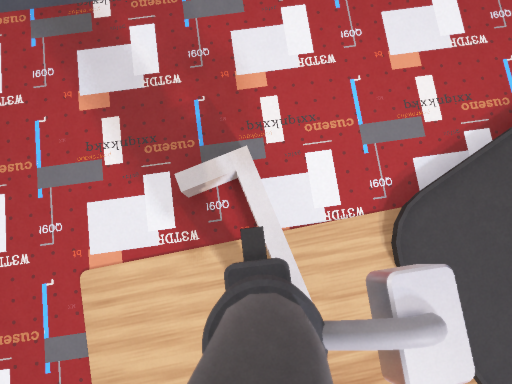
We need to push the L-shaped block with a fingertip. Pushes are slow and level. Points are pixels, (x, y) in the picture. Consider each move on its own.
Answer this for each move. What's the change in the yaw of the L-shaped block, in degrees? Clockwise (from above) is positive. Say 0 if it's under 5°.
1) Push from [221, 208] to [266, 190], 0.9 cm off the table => 17
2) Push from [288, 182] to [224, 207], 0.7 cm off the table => -27
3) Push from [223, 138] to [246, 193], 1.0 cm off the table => 0
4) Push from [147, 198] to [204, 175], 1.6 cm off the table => 13
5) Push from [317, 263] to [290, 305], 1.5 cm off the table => 11
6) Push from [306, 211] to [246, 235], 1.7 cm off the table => 24
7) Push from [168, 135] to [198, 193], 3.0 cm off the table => -13
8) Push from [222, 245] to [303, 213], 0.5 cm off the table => -22
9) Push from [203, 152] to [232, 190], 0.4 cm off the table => 0
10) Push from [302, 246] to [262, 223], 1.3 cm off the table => 15
